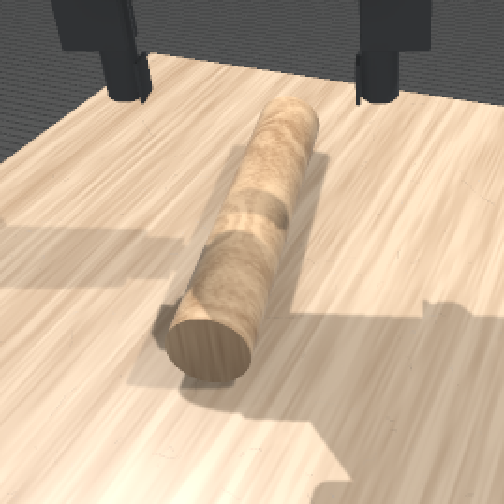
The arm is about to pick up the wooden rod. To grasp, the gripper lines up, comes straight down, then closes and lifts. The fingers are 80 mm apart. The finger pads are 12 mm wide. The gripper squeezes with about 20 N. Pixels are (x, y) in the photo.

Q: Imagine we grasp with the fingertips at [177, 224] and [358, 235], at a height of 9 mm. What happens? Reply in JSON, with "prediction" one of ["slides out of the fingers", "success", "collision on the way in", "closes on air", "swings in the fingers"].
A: {"prediction": "success"}
